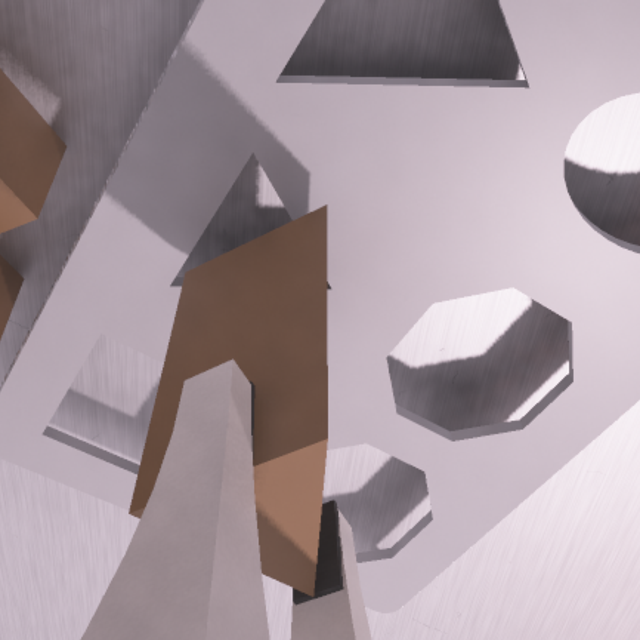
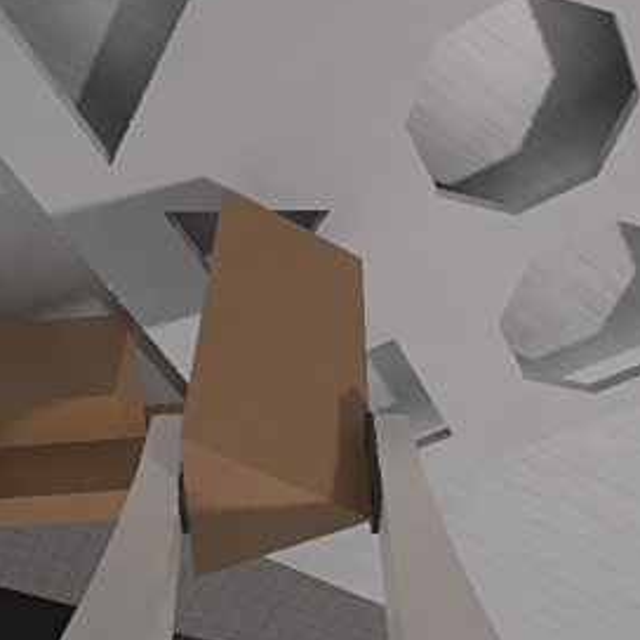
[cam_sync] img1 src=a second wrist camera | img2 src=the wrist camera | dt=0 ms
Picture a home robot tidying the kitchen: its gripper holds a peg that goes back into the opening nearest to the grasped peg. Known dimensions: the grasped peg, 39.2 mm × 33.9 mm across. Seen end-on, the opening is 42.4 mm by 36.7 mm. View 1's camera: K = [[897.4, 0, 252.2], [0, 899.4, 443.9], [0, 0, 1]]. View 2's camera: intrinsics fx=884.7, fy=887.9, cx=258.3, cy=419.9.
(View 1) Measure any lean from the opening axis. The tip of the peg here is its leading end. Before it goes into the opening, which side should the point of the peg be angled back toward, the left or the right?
It should be angled back toward the left.
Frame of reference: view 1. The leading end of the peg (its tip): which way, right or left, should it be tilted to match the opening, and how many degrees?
Left, 3°
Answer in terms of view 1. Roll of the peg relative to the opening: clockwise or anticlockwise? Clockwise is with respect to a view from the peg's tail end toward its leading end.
clockwise
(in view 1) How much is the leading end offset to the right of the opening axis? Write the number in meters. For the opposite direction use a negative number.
0.006
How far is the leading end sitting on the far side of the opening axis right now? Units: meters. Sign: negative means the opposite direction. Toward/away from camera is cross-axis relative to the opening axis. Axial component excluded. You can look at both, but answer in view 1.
0.004
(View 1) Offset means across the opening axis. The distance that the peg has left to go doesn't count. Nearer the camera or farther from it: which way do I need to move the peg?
Nearer the camera.
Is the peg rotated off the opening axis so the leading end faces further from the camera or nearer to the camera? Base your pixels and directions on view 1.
further
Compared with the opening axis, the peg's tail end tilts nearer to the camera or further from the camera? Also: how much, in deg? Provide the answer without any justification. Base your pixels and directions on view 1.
nearer, 2°
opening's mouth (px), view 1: (251, 246)
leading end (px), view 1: (276, 276)
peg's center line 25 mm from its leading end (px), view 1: (271, 331)
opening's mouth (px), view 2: (247, 253)
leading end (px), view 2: (272, 257)
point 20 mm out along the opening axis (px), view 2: (245, 296)
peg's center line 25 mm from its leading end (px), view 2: (267, 316)
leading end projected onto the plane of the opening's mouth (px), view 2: (272, 241)
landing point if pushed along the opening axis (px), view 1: (275, 260)
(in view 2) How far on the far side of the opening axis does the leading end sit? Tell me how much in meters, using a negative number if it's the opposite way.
-0.004
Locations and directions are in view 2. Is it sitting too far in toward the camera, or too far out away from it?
Too far in toward the camera
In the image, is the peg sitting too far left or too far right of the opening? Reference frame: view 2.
Right
